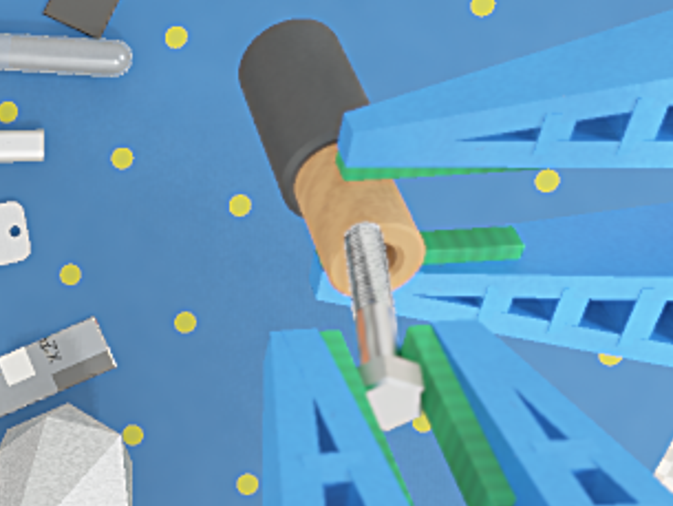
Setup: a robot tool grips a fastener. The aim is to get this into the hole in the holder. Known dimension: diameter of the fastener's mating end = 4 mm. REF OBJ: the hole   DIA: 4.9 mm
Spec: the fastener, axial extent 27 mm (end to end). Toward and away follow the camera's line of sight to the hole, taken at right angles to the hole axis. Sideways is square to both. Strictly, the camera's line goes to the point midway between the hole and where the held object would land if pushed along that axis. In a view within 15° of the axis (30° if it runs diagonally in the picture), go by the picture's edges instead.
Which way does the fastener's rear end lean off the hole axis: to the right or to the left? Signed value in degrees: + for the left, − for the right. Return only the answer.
9
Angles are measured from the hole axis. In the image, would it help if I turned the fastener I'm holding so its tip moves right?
No
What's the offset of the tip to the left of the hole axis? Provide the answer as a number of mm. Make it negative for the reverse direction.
0.1
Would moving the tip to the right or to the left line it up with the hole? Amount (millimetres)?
0.1 mm right
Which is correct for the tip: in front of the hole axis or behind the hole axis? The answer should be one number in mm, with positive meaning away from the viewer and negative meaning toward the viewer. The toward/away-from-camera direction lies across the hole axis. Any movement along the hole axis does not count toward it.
-9.6
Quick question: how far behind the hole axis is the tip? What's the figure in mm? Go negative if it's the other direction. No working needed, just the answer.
-9.6
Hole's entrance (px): (376, 263)
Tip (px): (362, 236)
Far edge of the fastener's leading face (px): (368, 249)
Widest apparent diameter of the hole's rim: 47 px
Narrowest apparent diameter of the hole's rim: 32 px
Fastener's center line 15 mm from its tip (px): (375, 327)
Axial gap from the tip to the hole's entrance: 5.9 mm
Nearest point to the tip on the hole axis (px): (390, 295)
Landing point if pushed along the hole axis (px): (349, 205)
